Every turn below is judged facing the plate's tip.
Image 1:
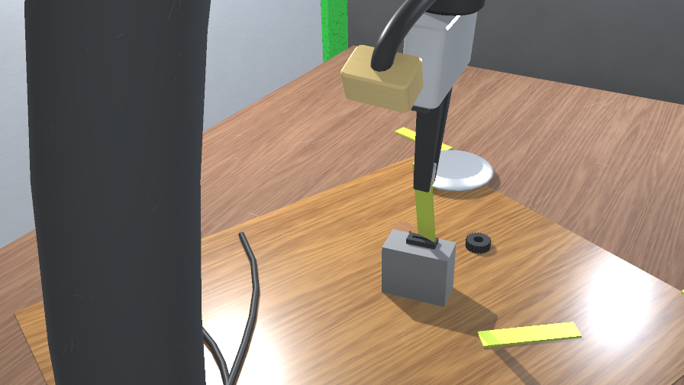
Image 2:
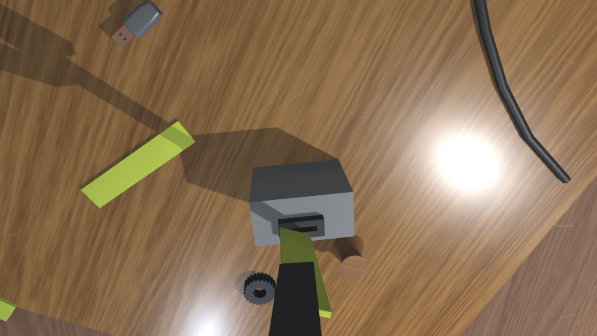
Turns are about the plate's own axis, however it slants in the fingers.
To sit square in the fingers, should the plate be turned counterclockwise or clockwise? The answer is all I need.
clockwise
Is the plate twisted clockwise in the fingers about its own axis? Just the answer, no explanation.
no
